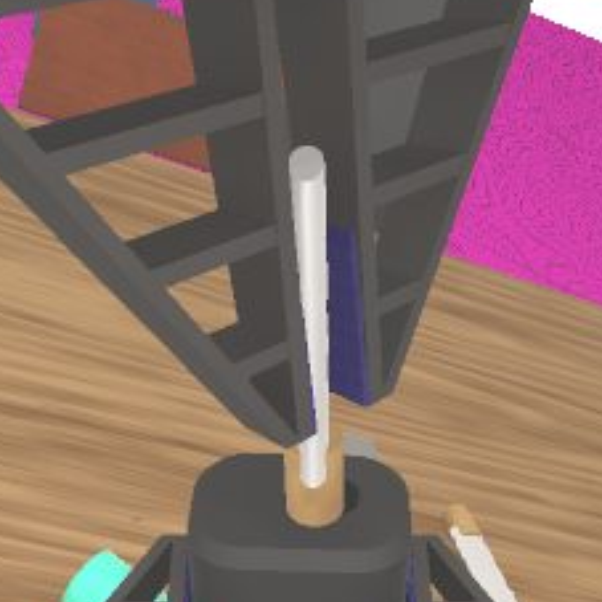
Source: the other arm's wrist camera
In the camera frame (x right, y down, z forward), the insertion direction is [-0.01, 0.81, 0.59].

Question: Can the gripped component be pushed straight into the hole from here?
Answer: No. Tilt the gripped component's back end 2° right, pivoting on its leading end. Move the gripped component 1.7 mm right and 2.6 mm away from the camera. Then push it straight in.
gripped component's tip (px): (315, 508)
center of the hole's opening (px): (330, 494)
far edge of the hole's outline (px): (331, 475)
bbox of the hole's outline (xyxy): [302, 475, 359, 514]
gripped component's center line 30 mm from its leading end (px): (308, 258)
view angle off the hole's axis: 49°
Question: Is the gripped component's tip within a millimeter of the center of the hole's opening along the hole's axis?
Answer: yes
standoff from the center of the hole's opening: 0.3 mm
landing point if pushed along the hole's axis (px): (315, 510)
